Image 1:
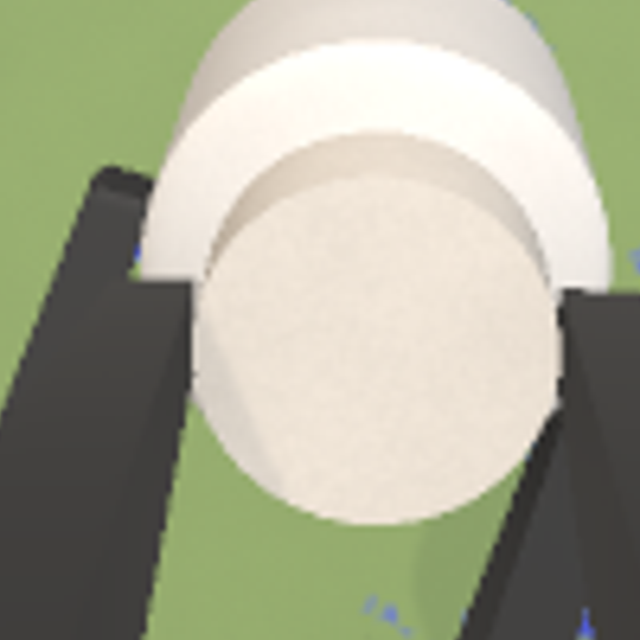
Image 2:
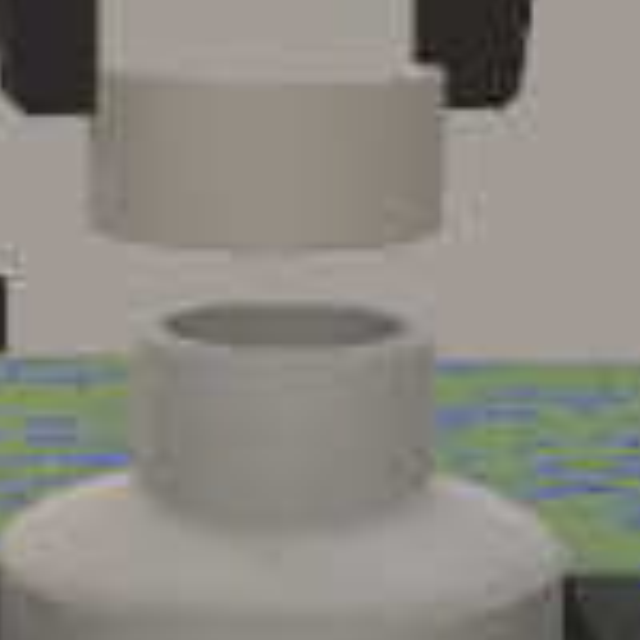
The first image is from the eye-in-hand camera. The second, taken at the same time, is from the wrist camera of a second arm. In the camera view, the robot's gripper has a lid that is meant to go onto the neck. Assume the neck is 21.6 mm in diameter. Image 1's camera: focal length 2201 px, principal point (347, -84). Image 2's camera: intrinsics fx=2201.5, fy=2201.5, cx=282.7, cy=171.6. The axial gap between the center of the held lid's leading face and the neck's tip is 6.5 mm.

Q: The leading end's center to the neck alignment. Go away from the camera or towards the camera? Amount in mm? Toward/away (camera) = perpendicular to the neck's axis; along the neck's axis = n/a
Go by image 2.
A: towards, 5.9 mm
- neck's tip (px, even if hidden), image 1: (373, 338)
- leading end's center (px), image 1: (377, 295)
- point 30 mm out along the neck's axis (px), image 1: (369, 507)
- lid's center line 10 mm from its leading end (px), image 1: (375, 344)
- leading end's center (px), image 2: (264, 224)
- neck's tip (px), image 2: (283, 325)
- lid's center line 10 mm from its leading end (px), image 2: (265, 90)
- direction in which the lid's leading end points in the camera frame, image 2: [-0.01, 0.99, 0.12]
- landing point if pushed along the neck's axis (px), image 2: (263, 309)
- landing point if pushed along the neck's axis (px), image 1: (377, 266)
